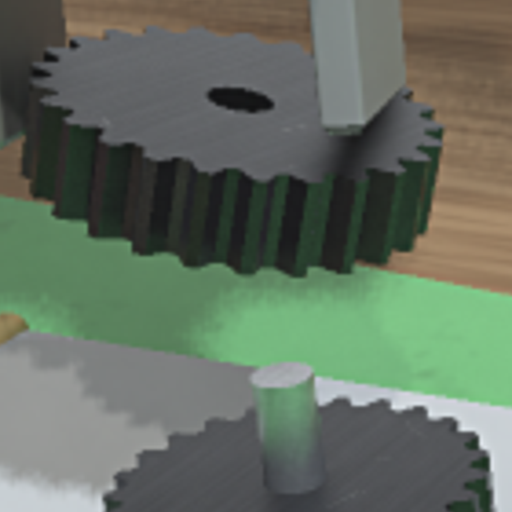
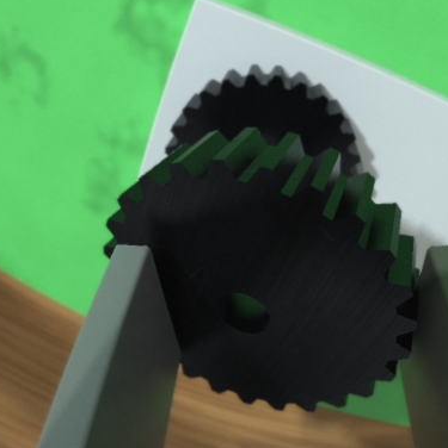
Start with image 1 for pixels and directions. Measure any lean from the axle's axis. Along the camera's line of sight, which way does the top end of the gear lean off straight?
Toward the camera
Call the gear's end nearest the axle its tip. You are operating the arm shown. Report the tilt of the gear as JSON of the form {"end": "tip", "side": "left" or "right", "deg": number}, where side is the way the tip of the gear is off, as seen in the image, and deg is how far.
{"end": "tip", "side": "left", "deg": 15.5}
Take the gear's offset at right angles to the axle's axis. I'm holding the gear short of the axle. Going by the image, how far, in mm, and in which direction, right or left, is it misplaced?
3 mm, left
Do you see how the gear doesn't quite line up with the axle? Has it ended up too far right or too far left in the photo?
It's ended up too far left.
